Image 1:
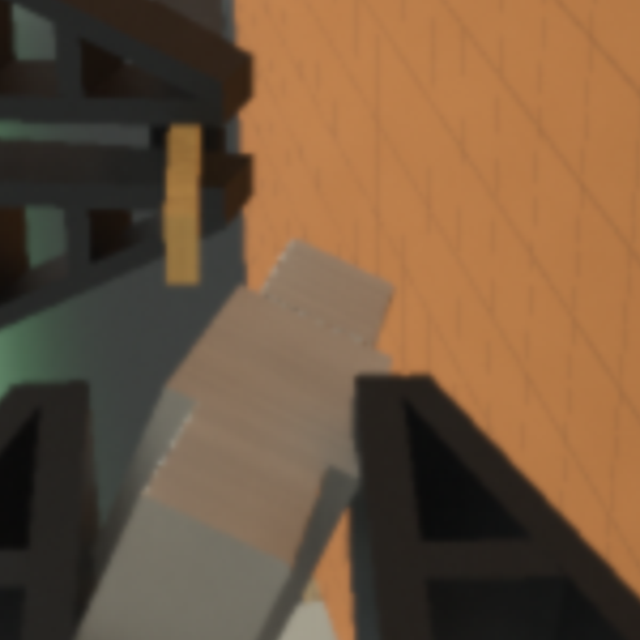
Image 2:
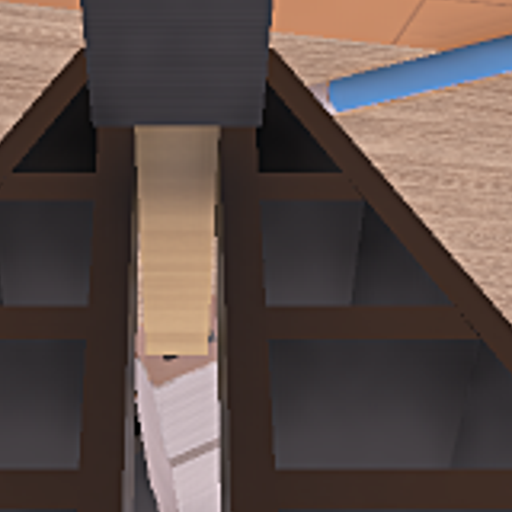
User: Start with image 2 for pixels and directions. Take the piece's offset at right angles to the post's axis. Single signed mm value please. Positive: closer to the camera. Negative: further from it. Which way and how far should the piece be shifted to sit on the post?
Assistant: 10
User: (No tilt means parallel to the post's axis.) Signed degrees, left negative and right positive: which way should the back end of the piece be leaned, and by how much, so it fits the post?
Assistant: -5°
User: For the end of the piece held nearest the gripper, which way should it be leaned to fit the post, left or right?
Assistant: left
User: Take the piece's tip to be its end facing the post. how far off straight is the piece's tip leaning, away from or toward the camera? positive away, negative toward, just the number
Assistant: +10°
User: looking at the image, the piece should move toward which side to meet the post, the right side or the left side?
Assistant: the left side
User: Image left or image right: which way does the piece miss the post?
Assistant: Image right
